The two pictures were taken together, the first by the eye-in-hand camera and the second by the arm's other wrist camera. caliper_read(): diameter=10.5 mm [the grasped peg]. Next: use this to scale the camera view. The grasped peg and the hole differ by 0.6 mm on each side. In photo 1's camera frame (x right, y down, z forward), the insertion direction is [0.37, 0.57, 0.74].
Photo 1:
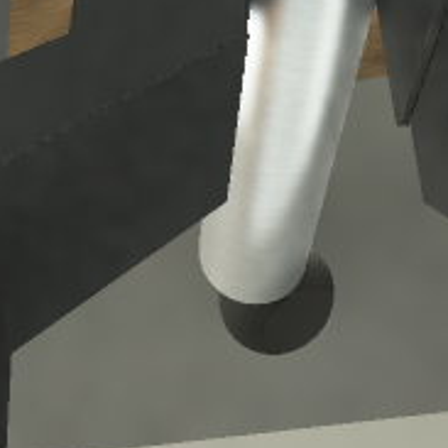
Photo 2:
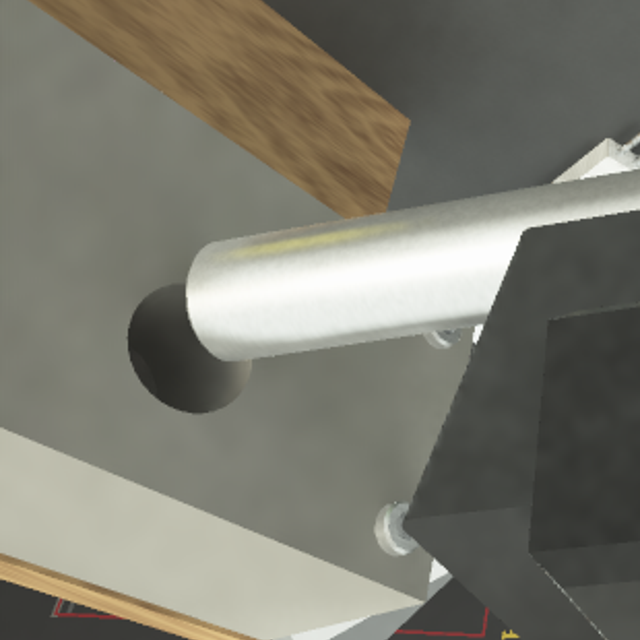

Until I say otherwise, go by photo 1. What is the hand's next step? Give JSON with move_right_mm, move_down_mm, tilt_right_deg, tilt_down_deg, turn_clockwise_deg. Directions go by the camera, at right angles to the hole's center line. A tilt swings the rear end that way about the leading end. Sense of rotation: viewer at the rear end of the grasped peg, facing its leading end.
{"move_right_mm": 1.0, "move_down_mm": 2.7, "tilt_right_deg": -22, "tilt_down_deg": 2, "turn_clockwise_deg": 0}
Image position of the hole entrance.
(275, 294)
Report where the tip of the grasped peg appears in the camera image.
(252, 255)
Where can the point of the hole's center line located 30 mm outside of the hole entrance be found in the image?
(172, 165)
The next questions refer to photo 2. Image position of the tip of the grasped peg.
(220, 302)
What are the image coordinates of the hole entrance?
(193, 347)
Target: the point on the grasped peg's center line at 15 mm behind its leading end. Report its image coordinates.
(379, 276)
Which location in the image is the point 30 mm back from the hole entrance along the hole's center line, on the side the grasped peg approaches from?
(436, 229)
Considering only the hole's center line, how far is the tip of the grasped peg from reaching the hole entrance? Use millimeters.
4.0 mm
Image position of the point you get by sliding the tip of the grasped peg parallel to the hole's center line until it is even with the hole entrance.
(193, 316)
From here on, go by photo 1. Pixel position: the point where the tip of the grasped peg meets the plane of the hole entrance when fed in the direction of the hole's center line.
(263, 269)
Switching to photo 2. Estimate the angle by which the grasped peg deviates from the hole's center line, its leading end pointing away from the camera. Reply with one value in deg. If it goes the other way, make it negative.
-15
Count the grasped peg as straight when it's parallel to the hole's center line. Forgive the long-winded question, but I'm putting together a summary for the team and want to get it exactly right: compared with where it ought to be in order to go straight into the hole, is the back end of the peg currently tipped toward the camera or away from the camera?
Away
